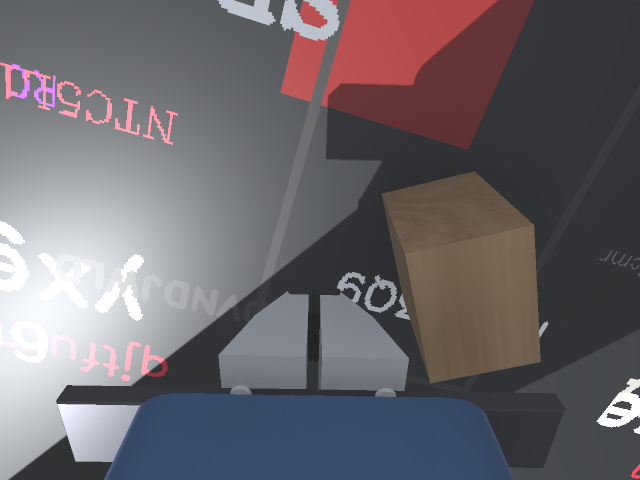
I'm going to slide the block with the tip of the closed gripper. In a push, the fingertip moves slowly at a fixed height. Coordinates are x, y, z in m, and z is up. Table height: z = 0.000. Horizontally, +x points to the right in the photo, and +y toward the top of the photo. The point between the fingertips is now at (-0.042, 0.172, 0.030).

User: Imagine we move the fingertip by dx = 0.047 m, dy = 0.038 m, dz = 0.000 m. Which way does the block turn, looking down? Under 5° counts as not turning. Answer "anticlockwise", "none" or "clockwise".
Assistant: clockwise

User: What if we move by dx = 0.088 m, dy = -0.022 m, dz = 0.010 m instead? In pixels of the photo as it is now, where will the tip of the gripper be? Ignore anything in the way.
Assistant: (559, 379)

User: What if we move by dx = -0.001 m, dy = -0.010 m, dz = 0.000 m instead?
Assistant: (310, 333)

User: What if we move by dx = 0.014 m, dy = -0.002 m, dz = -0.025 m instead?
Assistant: (347, 278)

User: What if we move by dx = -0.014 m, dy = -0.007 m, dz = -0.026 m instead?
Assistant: (281, 289)

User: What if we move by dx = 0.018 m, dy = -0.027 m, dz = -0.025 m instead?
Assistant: (355, 329)
